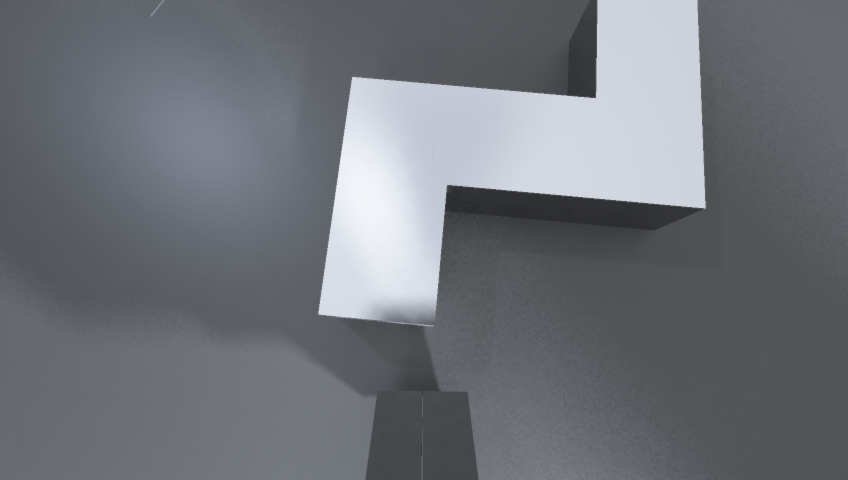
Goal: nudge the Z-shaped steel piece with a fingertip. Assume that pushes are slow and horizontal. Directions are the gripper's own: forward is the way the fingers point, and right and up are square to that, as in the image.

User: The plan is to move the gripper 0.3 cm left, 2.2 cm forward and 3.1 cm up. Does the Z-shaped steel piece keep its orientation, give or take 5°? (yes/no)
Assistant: no

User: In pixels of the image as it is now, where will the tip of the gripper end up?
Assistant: (410, 264)

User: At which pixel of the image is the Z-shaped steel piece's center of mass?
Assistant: (513, 158)
